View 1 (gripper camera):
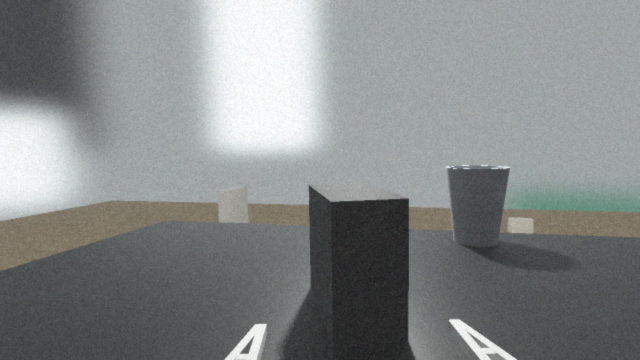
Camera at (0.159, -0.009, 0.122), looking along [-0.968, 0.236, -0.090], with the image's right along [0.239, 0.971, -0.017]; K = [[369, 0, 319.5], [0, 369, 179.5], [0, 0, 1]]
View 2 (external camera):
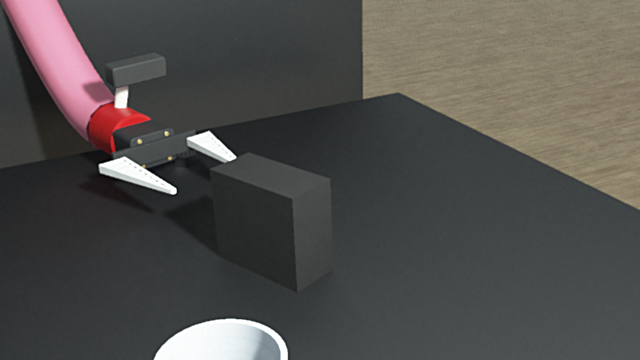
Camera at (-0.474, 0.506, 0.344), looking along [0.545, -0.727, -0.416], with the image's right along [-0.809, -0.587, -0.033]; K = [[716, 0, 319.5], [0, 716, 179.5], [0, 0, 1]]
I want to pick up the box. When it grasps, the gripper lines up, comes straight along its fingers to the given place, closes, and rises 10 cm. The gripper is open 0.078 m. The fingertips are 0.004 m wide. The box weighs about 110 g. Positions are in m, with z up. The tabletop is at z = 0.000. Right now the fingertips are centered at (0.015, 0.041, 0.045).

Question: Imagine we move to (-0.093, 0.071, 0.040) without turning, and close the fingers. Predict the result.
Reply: It's held firmly, and lifts cleanly.

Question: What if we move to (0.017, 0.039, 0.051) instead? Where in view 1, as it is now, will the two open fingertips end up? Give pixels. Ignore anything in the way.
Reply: (261, 317) and (446, 313)

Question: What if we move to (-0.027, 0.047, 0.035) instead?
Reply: (270, 307) and (413, 304)

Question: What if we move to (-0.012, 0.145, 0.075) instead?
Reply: (446, 230) and (585, 227)
